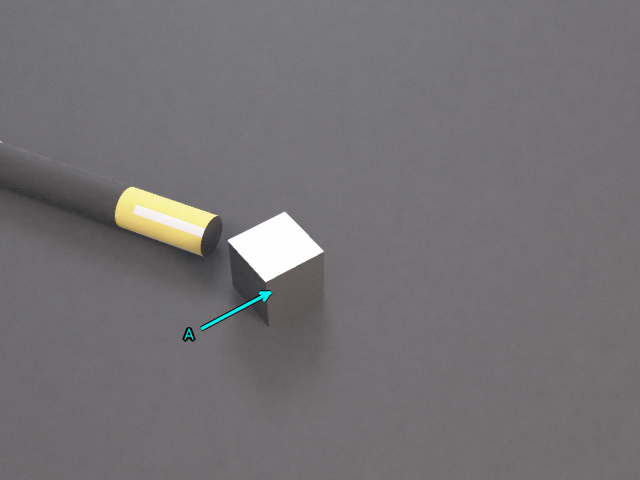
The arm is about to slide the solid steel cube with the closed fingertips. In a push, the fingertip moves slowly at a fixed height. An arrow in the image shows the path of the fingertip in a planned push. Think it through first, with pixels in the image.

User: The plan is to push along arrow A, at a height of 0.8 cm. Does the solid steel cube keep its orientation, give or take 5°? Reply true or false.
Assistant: Center of mass: (276, 269)
Path: (202, 328) to (269, 292)
Looking along the push, its line passes 0.5 cm right of the center of mass.
Pushing on the right turns it counterclockwise.
Answer: false
